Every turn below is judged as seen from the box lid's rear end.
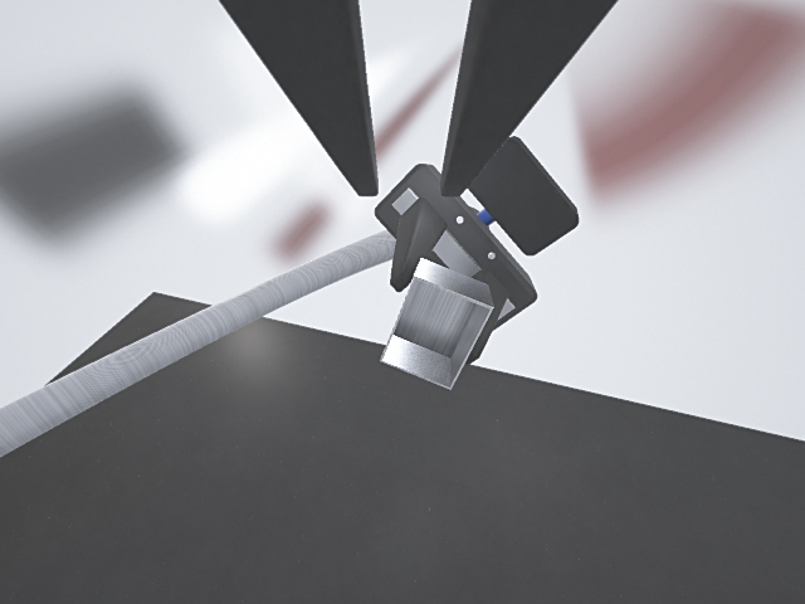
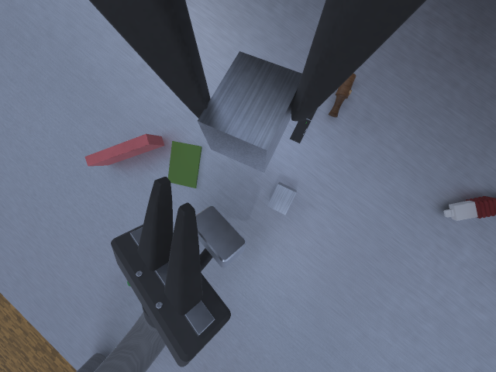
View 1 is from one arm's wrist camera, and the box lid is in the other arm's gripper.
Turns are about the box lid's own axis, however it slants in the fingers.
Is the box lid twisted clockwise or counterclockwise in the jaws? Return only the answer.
clockwise
